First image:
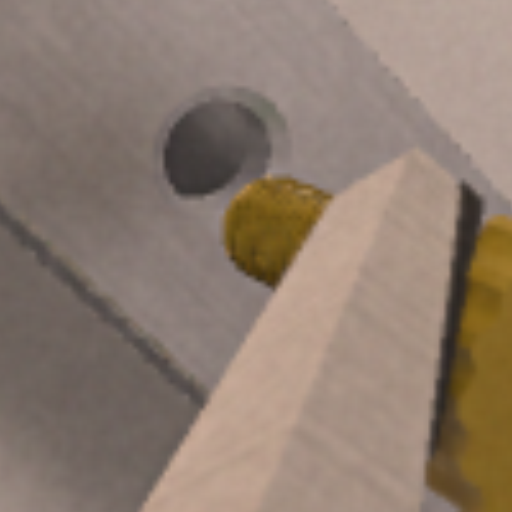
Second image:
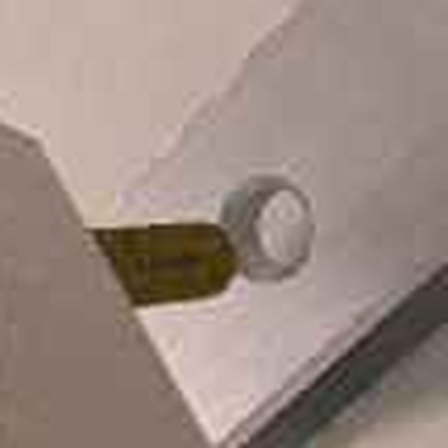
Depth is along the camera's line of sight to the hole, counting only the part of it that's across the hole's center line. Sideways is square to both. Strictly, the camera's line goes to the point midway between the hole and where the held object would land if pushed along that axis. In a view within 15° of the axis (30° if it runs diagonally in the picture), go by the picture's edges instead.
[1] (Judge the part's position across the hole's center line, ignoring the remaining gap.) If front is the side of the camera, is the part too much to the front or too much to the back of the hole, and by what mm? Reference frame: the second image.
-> Too much to the front, 2.5 mm.
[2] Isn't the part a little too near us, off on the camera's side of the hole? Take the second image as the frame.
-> Yes
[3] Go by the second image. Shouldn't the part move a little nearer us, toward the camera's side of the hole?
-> No
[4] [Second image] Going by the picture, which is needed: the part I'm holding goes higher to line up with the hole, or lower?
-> higher
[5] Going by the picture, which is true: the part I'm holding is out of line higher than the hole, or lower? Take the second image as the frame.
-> lower
